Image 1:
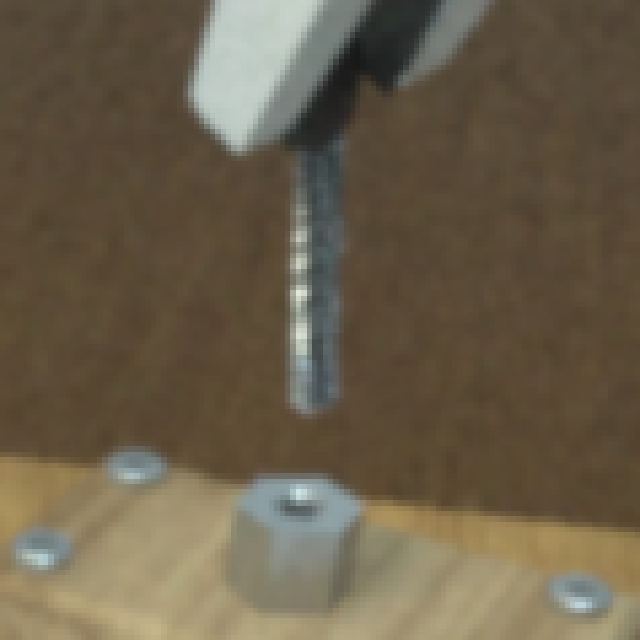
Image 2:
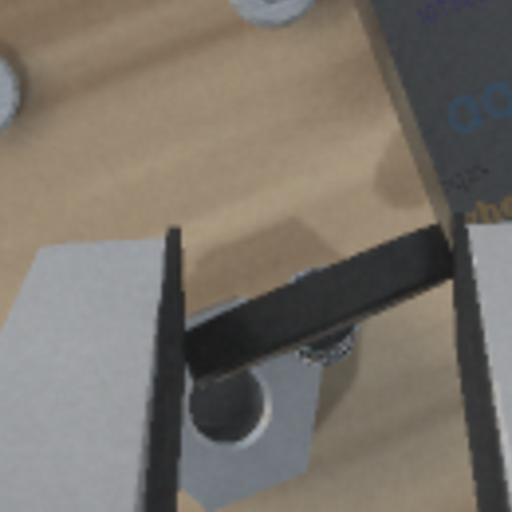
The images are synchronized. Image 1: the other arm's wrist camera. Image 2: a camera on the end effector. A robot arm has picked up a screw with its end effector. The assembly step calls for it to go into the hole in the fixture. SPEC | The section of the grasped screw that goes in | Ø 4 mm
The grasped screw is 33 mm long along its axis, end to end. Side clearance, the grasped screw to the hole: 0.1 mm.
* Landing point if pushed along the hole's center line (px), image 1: x=302, y=473
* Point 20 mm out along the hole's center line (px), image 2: x=251, y=421
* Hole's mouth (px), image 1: x=299, y=504
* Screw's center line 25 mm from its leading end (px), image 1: x=321, y=133
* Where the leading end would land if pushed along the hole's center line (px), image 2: x=308, y=327
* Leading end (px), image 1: x=312, y=402

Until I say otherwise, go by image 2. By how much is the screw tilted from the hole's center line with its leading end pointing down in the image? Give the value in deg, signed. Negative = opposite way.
3

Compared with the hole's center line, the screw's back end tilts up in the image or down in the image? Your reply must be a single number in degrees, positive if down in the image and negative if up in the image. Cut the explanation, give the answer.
-3
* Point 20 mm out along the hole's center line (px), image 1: x=330, y=296
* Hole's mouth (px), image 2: x=227, y=403

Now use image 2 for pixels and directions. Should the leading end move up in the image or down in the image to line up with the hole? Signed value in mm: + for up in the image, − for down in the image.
-4

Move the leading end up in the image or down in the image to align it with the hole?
Down

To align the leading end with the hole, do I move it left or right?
Left

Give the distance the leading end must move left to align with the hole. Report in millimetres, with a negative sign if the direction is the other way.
5
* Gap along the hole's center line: 7 mm
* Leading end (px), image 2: x=320, y=329

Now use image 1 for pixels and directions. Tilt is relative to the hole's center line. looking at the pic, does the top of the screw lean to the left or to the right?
left
